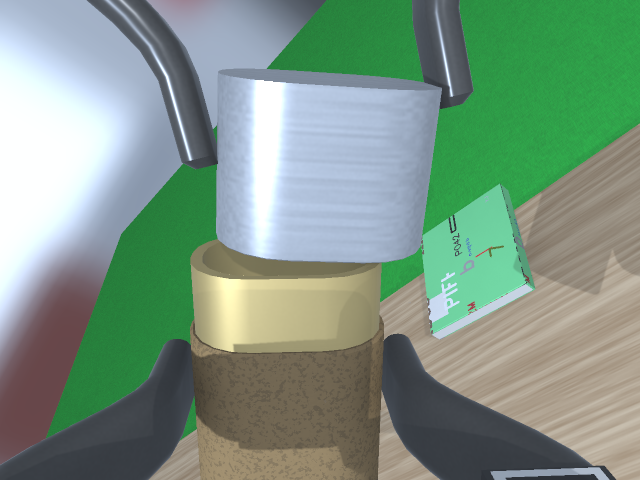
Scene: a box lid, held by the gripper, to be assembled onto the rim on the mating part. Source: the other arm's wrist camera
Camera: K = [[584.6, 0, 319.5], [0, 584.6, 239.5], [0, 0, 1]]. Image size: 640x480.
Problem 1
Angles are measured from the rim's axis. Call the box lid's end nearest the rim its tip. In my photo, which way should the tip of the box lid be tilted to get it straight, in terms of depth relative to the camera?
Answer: Toward the camera
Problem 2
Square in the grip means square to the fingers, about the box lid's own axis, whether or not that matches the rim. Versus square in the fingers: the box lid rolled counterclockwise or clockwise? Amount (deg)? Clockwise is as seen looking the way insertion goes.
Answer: 1.4° clockwise
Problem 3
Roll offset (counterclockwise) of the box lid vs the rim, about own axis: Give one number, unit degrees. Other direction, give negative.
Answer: 2.3
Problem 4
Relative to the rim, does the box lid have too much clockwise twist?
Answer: No.
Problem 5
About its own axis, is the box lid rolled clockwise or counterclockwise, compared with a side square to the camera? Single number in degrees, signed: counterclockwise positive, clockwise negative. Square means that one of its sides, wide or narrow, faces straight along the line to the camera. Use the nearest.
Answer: 6.8
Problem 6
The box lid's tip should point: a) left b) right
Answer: b
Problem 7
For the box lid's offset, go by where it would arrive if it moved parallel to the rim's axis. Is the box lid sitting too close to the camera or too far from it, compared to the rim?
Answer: Too far
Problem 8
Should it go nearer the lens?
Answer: Yes
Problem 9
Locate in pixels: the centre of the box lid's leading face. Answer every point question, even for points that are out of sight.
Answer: (318, 234)
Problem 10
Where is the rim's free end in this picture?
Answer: (286, 253)
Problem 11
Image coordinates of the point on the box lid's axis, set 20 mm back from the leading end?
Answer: (325, 144)
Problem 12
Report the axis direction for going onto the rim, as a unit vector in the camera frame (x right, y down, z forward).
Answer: [0.00, 0.95, 0.31]
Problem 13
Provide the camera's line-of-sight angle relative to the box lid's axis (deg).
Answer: 70.9
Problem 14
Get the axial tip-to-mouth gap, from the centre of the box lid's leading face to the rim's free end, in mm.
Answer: 2.1
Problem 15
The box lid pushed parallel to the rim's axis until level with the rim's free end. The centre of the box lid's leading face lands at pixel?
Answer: (318, 243)
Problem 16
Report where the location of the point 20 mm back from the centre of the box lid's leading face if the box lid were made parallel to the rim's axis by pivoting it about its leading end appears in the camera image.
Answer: (318, 143)
